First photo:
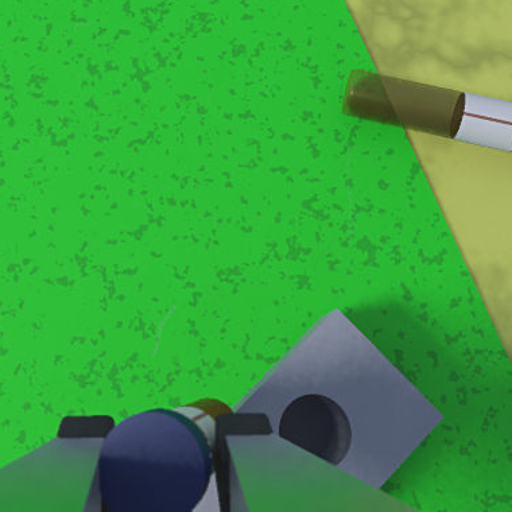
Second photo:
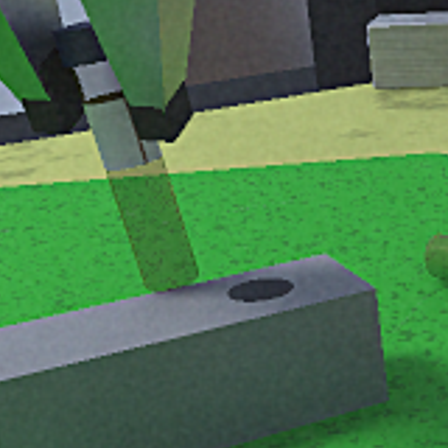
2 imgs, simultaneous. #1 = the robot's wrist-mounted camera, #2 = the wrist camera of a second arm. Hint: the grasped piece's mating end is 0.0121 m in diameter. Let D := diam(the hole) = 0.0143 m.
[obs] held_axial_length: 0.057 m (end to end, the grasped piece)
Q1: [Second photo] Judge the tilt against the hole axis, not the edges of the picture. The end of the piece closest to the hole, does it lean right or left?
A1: It leans right.
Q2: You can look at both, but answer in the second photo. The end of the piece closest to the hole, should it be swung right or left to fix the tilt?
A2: It should be swung left.
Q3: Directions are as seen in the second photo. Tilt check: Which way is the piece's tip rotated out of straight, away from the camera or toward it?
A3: The tip is rotated 2° toward the camera.
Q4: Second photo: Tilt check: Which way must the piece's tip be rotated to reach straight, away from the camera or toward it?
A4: The tip must be rotated 2° away from the camera.
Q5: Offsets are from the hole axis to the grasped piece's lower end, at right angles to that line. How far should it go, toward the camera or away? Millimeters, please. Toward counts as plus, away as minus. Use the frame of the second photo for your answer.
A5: +10.4 mm
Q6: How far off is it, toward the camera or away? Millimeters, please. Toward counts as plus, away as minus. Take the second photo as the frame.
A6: -10.4 mm
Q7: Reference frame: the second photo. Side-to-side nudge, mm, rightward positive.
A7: 18.2 mm
